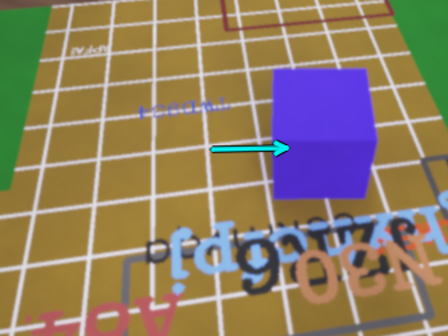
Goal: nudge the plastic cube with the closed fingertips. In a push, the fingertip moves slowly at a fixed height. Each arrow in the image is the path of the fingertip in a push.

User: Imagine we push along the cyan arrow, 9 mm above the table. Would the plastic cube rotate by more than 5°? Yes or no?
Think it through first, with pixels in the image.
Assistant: The push goes from (212, 149) to (286, 147).
In the image, it goes mostly right.
The center of mass is at (319, 134). Projected to the push's height, it's at (318, 146).
The push's line passes through the center of mass.
Pushing right, through the center of mass, slides it with almost no turn.
Answer: No
